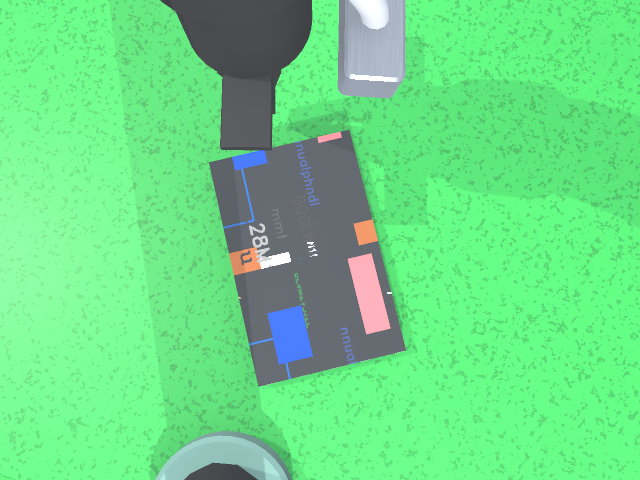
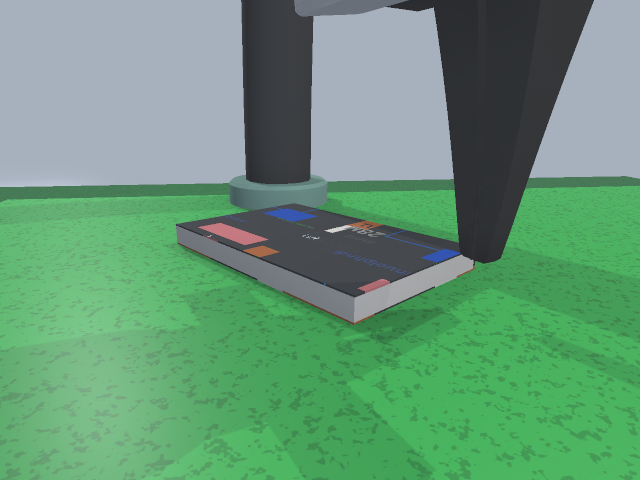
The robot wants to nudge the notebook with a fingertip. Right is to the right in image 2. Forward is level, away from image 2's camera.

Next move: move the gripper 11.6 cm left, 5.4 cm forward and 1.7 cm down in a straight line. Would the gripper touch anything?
Yes
